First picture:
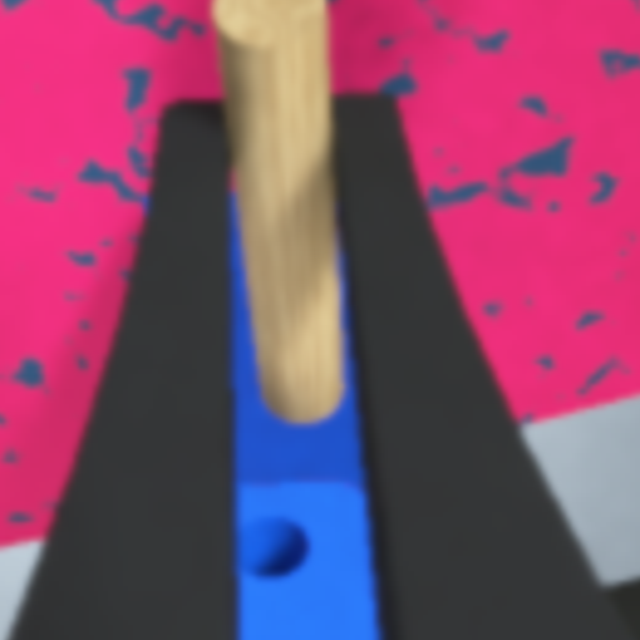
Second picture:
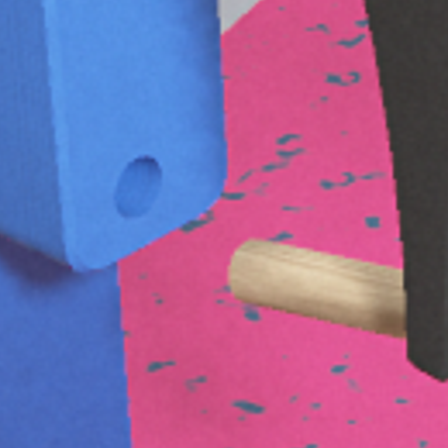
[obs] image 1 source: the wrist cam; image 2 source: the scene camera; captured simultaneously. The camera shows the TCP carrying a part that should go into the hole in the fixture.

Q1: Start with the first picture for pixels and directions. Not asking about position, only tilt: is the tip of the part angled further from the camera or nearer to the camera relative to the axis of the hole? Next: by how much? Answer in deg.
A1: further, 10°
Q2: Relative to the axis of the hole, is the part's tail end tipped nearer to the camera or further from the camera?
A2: nearer
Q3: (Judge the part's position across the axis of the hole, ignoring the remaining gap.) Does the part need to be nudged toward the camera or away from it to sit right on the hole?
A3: Toward it
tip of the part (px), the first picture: (302, 387)
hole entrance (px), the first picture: (270, 547)
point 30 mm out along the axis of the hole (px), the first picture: (257, 393)
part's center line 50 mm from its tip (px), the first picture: (276, 97)
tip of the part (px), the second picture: (251, 271)
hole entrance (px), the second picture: (138, 187)
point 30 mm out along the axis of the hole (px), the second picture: (280, 251)
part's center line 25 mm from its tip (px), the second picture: (377, 299)
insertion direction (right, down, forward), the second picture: [-0.73, -0.35, 0.59]
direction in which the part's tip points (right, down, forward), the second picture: [-0.73, -0.19, 0.66]
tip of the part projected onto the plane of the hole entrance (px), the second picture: (115, 209)
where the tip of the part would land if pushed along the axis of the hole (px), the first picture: (309, 535)
